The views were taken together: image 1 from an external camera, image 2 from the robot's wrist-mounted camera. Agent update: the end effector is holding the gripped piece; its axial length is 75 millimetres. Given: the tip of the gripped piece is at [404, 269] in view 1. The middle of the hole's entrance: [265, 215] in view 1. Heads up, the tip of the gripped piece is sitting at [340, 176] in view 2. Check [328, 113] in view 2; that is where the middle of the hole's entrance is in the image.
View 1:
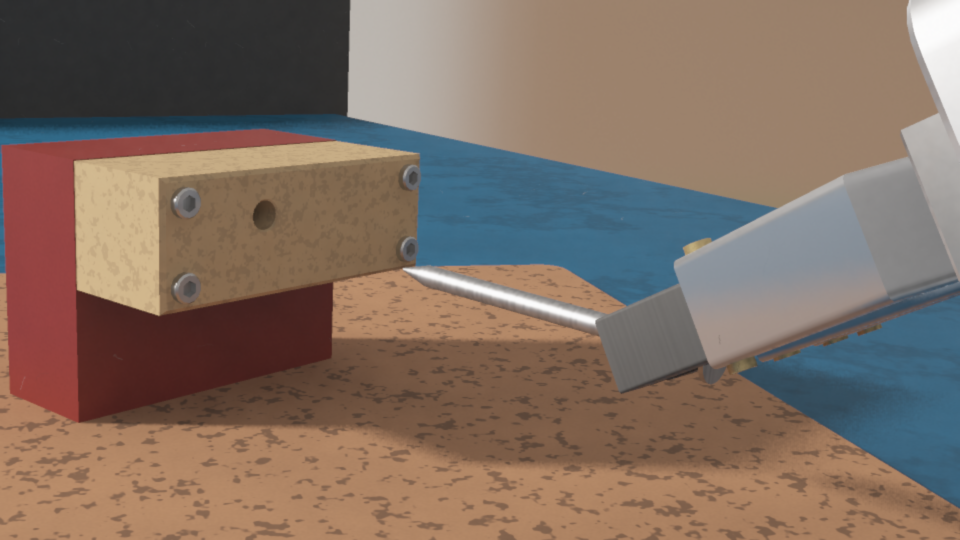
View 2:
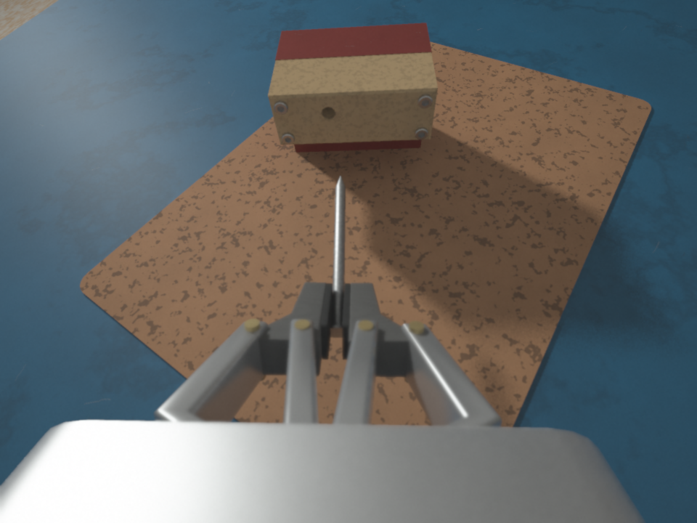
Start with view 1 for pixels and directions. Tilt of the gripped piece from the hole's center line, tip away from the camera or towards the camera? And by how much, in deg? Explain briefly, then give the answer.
If it were straight, the gripped piece would be seen about 49° from end-on
It's seen about 50° from end-on
Its rear end leans 50 - 49 = 1° away from the camera, so its tip points towards the camera
Answer: towards, 1°
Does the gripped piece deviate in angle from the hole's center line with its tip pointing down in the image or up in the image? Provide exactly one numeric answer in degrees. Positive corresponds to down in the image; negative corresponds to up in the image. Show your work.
Tip at [404, 269]
30 mm back along its center line: [515, 300]
If it were straight, that would be at [514, 295]
The difference has a component of 5.3 px down in the image
At about 5.05 px/mm, that's 5.3 / 5.05 = 1.0 mm
Its rear end leans asin(1.0 / 30) = 2° that way, so its tip points up in the image
Answer: -2
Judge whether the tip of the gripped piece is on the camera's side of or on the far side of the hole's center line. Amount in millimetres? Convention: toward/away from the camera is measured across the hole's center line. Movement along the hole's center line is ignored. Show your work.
View 1: tip at [404, 269], hole at [265, 215]
View 2: tip at [340, 176], hole at [328, 113]
Let g be the gap along the axis, d the offset away from view 1's camera, and s the offset downward in view 1
s ≈ 4.9 mm
In view 1 it looks 30.7 mm out along the axis: 0.67 g + 0.74 d - 0.01 s = 30.7
In view 2 it looks 7.7 mm across the axis (right is positive): 0.99 d - 0.11 s = 7.7
Solving: g = 36.7 mm, d = 8.3 mm
Answer: far side, 8.3 mm
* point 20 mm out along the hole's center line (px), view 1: [327, 228]
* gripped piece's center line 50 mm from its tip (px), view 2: [338, 271]
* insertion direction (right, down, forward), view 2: [0.02, -0.83, 0.55]
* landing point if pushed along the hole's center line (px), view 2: [342, 124]
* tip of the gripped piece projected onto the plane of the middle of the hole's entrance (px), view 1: [287, 242]
